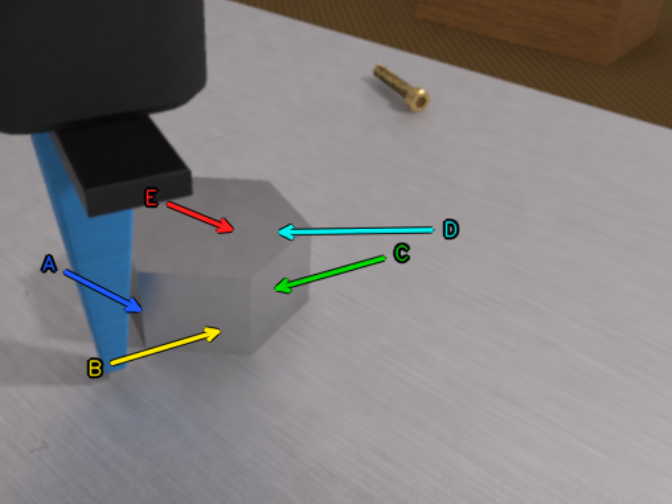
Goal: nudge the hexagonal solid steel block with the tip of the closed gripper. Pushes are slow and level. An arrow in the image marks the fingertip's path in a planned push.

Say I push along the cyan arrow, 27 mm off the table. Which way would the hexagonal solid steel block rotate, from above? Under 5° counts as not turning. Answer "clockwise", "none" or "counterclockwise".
none
